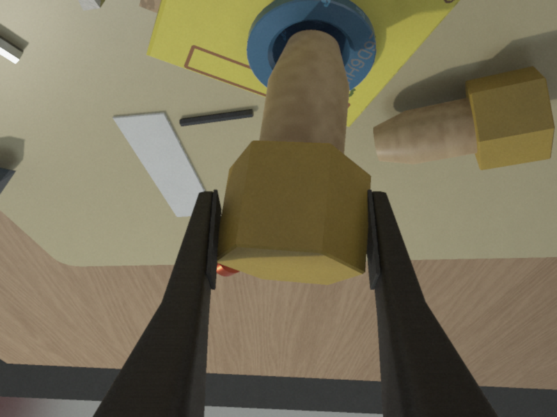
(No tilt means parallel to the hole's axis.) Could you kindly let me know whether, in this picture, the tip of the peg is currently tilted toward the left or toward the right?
The tip is tilted toward the right.
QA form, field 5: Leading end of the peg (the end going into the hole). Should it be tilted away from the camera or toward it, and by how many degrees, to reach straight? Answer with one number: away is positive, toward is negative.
12°
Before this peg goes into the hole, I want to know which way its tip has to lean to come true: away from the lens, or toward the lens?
Away from the lens
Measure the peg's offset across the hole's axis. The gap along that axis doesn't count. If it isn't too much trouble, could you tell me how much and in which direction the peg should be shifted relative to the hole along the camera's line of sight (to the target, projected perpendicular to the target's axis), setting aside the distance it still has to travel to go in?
5.2 mm away from the camera
